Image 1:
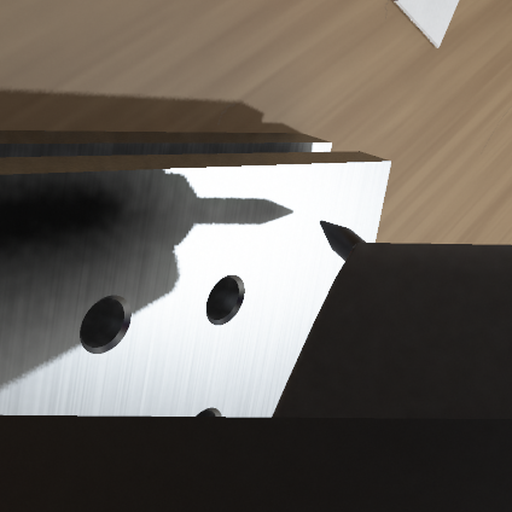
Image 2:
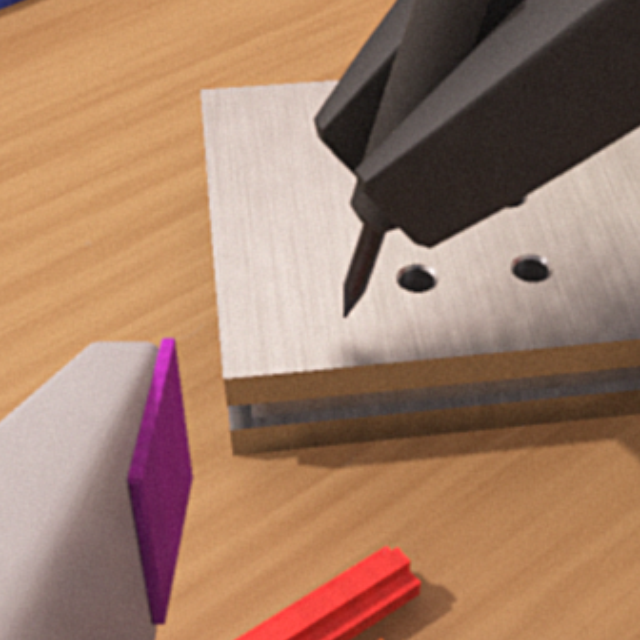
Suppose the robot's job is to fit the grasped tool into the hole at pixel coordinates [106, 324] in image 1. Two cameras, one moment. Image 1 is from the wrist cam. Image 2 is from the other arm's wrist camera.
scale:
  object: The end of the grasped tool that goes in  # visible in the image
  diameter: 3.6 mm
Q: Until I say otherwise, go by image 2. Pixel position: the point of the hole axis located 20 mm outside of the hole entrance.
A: (545, 164)

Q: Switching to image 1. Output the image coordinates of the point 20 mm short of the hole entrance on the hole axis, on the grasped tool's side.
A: (243, 392)

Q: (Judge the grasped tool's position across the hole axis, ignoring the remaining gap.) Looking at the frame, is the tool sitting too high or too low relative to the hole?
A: Too high

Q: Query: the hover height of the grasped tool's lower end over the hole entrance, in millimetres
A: 2.8 mm

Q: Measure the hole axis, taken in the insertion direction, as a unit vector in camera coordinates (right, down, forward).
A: [-0.85, -0.28, 0.45]

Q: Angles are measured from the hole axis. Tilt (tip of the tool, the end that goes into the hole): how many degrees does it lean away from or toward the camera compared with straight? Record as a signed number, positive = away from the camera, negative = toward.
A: 13°

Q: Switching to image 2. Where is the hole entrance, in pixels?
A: (531, 268)

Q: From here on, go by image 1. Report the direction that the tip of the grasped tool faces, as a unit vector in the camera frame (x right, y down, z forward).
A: [-0.61, -0.43, 0.66]

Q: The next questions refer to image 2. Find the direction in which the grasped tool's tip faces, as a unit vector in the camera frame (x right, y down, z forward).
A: [-0.30, 0.78, 0.56]

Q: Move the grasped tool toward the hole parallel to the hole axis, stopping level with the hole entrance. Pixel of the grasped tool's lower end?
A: (344, 331)

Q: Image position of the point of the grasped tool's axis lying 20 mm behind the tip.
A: (384, 199)

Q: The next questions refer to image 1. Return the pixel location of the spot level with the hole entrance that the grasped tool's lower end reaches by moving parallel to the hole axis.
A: (304, 215)

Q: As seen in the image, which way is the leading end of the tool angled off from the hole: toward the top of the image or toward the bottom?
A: top

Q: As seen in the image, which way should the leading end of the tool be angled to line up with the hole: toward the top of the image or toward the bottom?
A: bottom

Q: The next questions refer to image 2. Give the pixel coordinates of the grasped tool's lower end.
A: (344, 317)

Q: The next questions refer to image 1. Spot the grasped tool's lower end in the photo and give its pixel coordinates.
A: (320, 221)

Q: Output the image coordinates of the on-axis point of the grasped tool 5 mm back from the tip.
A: (340, 238)

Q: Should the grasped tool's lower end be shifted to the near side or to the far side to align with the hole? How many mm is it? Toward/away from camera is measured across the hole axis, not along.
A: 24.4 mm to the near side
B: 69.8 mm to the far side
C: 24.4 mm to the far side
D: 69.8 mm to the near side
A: A

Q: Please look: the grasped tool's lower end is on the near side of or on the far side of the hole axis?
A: far side

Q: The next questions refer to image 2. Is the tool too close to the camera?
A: Yes.

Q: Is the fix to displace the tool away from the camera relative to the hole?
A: Yes
